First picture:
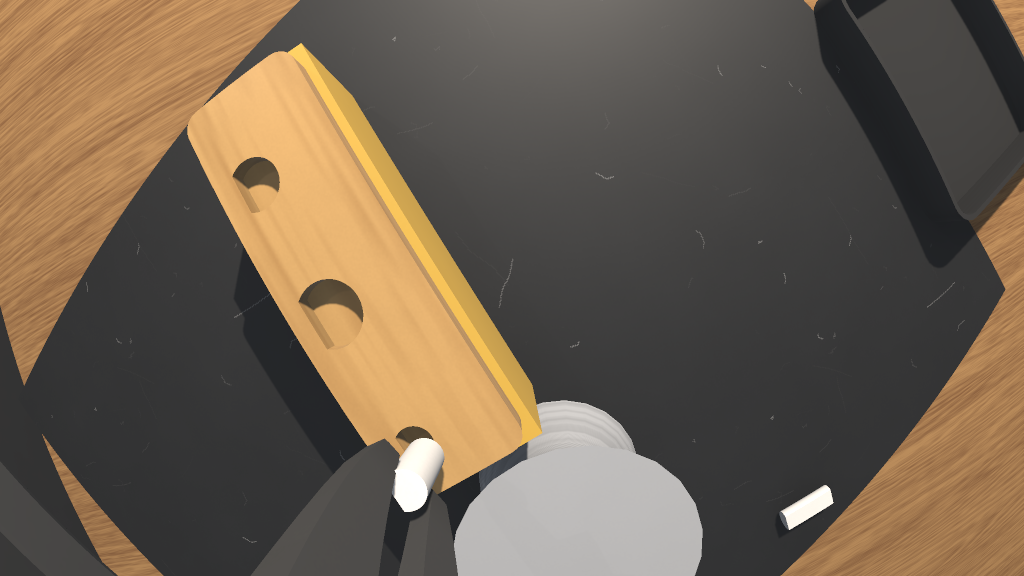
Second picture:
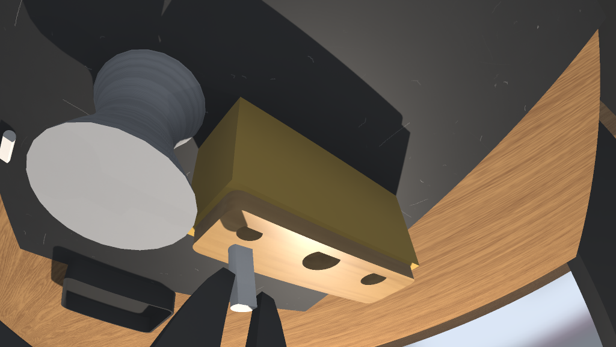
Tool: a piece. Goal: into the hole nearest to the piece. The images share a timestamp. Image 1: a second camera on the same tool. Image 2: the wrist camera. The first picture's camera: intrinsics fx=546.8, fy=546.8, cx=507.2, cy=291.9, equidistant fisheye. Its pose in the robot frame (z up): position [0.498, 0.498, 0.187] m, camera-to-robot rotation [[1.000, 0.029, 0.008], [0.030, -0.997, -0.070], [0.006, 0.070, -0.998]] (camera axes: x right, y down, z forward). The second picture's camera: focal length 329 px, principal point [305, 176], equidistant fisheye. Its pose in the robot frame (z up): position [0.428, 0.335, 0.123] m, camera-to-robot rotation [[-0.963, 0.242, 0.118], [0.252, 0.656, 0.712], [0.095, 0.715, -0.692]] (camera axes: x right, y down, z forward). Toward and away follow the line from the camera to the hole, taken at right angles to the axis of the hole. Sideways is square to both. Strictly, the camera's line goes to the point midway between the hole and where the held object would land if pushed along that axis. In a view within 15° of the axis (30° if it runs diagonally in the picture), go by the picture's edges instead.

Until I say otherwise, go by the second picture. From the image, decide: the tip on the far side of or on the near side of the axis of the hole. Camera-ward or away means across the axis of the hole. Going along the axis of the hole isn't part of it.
Far side
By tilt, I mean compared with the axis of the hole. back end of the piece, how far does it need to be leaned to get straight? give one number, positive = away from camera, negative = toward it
-2°
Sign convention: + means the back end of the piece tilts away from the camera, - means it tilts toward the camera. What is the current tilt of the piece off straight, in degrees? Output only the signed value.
+2
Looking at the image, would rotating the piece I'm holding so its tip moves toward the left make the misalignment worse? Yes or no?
Yes
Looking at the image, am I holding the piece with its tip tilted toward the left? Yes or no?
Yes
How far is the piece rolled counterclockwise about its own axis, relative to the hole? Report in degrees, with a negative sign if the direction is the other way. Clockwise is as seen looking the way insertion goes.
0
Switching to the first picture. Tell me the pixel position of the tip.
[425, 456]
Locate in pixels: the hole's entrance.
[414, 445]
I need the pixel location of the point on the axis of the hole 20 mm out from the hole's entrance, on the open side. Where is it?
[402, 472]
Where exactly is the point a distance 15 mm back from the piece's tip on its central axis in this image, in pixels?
[414, 474]
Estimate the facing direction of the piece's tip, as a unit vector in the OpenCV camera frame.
[0.03, -0.01, 1.00]
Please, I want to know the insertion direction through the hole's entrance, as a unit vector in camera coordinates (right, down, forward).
[-0.01, -0.07, 1.00]
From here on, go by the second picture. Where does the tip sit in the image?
[240, 249]
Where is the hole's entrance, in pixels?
[249, 233]
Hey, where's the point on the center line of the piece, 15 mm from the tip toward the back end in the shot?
[242, 282]
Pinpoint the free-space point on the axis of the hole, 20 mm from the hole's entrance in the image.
[249, 274]
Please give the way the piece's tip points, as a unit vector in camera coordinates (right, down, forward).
[-0.15, -0.74, 0.65]
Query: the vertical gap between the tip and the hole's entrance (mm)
7.3
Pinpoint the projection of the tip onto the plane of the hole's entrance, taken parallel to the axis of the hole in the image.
[240, 235]
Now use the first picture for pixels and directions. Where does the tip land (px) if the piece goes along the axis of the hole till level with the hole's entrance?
[428, 447]
